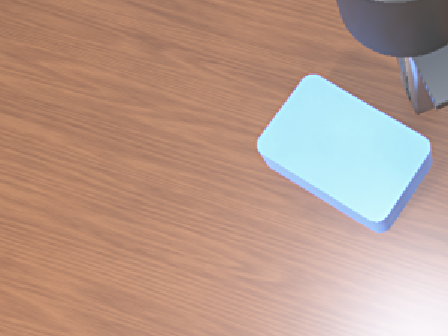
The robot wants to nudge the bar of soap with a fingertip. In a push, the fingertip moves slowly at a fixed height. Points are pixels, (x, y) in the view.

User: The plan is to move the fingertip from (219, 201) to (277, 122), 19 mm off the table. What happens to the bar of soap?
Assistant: It slides, and turns clockwise by about 20° (seen from above).
